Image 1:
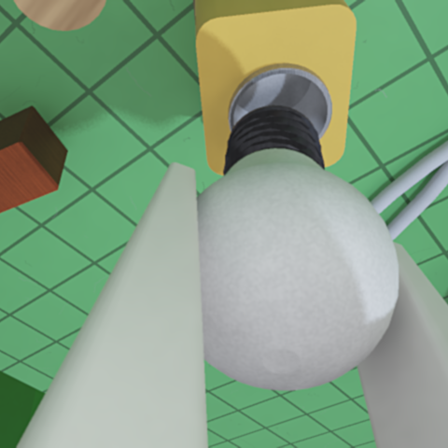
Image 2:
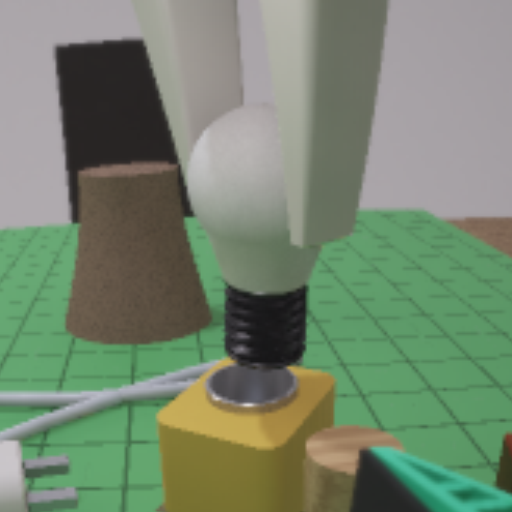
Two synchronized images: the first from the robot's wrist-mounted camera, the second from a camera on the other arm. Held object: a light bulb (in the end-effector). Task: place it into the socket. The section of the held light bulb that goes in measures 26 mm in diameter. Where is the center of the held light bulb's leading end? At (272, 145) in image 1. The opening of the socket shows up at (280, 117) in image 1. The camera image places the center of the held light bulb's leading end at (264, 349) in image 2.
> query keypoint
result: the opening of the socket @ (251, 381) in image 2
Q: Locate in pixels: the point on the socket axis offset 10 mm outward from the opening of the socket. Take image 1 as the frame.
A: (284, 135)
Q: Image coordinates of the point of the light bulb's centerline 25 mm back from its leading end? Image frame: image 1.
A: (274, 194)
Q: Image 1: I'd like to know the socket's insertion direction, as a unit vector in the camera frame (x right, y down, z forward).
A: [0.03, -0.64, 0.77]
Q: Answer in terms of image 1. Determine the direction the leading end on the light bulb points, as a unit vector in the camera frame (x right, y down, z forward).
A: [0.13, -0.59, 0.80]
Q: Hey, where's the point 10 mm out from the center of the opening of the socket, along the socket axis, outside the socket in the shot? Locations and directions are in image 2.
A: (250, 352)
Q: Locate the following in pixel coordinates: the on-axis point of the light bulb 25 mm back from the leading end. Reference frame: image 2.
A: (266, 277)
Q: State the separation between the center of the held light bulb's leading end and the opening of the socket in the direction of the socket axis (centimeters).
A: 1.0 cm
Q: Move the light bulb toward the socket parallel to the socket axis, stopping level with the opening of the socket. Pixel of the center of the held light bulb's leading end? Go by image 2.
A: (265, 379)
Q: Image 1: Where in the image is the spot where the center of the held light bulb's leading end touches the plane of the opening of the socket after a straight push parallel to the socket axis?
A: (268, 127)
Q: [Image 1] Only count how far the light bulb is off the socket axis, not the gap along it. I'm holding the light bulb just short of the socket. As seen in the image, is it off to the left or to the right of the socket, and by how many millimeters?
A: To the left, 4 mm
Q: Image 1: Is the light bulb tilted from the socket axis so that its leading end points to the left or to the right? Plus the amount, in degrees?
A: right, 5°
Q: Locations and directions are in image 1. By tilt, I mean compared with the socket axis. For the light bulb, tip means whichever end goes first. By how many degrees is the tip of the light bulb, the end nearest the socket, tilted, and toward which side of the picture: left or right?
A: 5° to the right
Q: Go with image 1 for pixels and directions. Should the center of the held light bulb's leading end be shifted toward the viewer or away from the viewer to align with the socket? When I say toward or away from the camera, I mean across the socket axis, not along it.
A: toward
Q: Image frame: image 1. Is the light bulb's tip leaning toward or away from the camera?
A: It's leaning away from the camera.
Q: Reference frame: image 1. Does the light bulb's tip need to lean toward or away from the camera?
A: It needs to lean toward the camera.
